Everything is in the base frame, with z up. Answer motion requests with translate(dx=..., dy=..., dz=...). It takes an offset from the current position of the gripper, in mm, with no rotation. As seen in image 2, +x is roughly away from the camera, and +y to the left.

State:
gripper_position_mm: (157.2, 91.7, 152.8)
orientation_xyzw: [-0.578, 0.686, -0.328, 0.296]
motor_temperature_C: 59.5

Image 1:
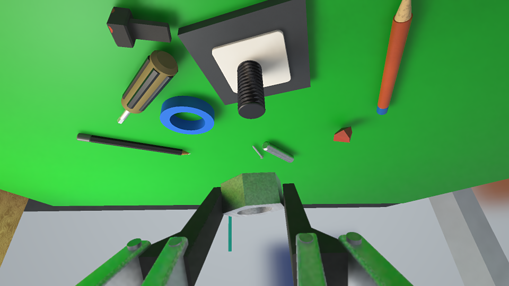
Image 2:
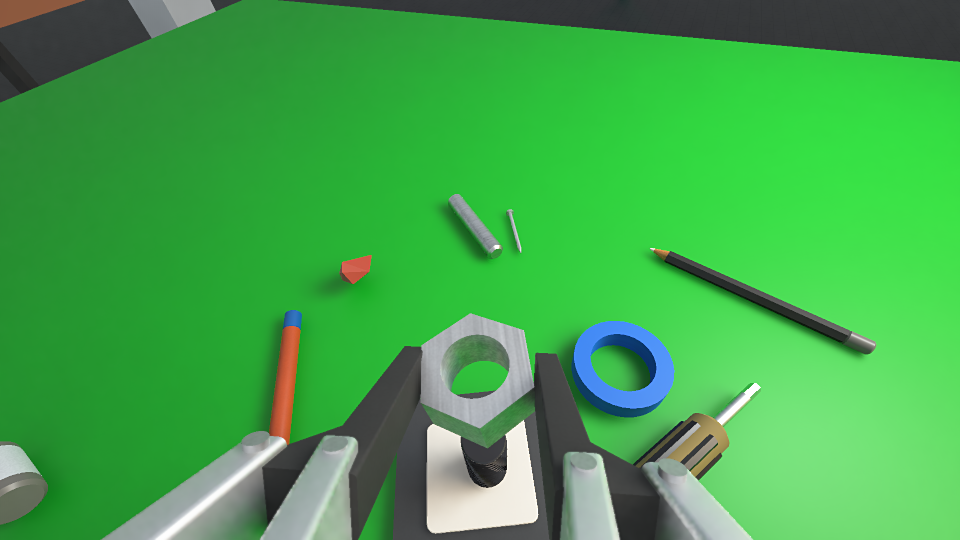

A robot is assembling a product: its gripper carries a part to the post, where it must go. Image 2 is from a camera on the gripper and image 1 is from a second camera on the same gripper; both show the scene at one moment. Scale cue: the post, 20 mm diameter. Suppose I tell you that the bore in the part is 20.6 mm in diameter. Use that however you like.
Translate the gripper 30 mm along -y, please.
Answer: translate(dx=0.0, dy=-30.0, dz=0.0)
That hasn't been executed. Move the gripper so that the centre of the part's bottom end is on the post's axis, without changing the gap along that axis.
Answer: translate(dx=1.0, dy=2.1, dz=0.0)
